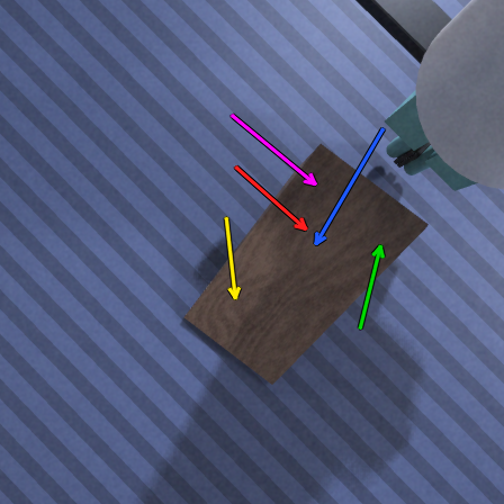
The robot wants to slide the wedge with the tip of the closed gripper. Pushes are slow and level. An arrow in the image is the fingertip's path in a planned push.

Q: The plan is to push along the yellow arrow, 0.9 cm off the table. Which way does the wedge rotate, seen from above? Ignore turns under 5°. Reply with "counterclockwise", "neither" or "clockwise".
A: counterclockwise
